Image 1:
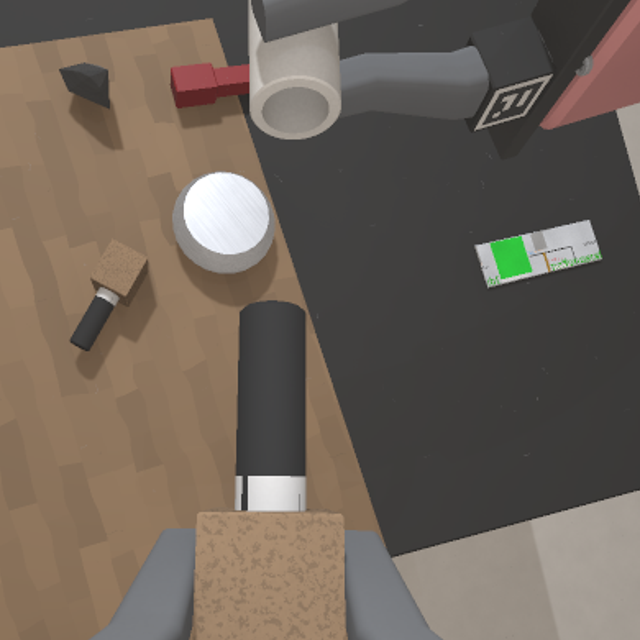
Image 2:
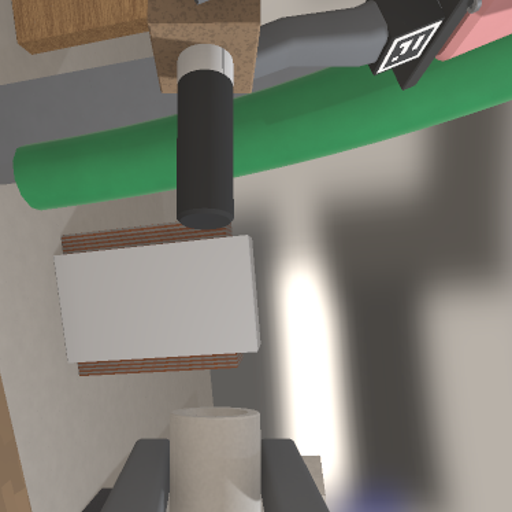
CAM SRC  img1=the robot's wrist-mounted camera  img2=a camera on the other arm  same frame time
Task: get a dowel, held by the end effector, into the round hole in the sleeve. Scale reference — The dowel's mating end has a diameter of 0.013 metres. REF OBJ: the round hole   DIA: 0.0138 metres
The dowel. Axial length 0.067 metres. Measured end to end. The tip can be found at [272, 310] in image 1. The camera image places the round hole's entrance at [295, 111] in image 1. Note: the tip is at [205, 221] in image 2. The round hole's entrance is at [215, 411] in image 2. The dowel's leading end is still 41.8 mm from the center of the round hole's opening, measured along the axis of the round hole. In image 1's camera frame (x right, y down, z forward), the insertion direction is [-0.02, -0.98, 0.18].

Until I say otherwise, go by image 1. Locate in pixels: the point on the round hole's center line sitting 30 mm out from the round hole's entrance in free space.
[299, 248]
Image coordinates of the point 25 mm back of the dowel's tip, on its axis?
[271, 438]
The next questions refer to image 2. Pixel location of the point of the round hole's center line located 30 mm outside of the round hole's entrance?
[215, 268]
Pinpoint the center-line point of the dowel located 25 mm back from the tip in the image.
[205, 116]
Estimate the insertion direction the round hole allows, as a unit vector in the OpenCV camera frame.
[0.00, 1.00, -0.07]
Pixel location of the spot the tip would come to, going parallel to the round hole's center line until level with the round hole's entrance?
[204, 408]
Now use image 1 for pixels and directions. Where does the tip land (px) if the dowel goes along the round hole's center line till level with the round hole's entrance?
[269, 119]
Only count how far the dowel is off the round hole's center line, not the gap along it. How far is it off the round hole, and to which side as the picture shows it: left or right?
5.5 mm to the left
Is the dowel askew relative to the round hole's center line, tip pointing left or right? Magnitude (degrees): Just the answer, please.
2 deg right
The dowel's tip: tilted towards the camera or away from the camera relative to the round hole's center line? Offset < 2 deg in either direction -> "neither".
neither
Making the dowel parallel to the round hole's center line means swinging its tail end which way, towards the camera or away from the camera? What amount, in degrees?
0 deg
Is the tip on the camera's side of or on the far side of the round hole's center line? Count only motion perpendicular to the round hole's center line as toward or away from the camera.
far side
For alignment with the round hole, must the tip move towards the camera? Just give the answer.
yes
